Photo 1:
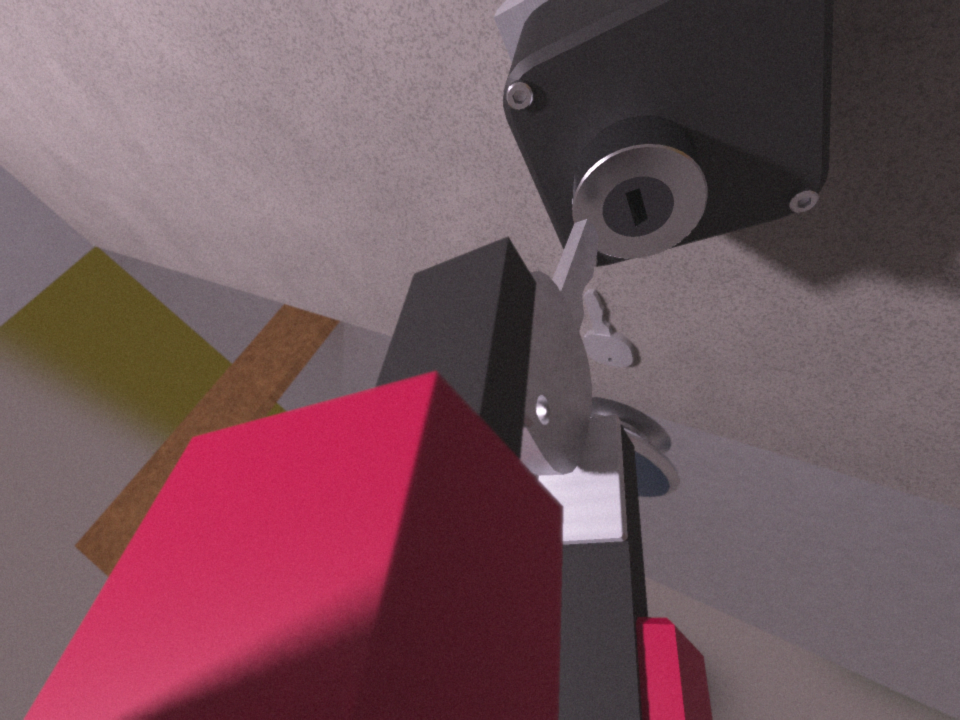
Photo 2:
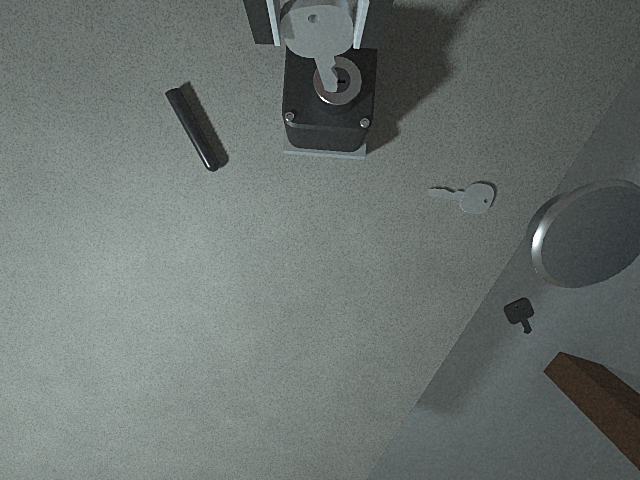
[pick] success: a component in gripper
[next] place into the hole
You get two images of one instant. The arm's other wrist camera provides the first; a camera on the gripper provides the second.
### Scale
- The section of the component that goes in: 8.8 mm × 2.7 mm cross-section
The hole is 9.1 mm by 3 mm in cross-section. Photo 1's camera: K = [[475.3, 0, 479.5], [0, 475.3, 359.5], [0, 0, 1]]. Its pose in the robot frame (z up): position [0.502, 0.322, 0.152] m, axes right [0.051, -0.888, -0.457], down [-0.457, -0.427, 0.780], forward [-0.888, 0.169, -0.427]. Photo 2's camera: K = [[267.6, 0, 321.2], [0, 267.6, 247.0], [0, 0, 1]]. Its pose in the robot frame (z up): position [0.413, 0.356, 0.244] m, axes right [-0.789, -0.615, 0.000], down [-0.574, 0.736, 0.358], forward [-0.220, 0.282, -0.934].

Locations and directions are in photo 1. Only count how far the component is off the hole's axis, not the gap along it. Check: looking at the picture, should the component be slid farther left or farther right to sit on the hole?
Farther right

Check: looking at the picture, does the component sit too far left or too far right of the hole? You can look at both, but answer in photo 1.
Too far left

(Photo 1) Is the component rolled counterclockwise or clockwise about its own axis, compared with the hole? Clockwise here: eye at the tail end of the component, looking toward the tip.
counterclockwise

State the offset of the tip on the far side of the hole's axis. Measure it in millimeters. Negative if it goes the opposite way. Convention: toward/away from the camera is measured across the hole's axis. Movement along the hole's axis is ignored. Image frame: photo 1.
0.1

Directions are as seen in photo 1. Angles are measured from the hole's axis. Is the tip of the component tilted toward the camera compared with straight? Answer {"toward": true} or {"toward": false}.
{"toward": false}

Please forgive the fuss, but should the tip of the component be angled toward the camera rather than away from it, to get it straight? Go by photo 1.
Yes

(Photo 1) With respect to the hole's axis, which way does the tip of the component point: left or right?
right

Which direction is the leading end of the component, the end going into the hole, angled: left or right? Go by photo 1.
right

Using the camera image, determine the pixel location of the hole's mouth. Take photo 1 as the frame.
(637, 208)

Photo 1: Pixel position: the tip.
(590, 233)

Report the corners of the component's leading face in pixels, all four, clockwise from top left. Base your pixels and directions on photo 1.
(582, 229), (594, 225), (598, 236), (586, 240)

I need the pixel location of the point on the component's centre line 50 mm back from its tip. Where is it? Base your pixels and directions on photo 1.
(536, 394)

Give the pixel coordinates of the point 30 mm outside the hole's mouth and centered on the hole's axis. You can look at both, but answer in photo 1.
(646, 303)

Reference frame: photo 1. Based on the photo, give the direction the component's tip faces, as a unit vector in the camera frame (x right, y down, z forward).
[0.31, -0.64, 0.70]

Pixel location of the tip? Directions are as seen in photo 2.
(333, 89)

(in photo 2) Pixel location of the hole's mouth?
(337, 80)

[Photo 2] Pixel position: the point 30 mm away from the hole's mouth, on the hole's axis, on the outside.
(343, 39)

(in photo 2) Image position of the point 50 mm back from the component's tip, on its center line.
(315, 20)

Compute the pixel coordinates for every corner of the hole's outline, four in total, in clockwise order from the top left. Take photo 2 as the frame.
(330, 76), (345, 78), (345, 83), (329, 82)

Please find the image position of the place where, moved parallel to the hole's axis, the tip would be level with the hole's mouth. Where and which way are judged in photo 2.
(332, 96)

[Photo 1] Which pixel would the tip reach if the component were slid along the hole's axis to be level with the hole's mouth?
(590, 214)

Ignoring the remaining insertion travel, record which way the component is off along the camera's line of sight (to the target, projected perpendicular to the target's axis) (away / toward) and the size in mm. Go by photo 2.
Toward, 9.8 mm

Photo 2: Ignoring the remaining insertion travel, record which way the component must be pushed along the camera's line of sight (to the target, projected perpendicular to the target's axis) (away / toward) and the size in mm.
Away, 9.8 mm
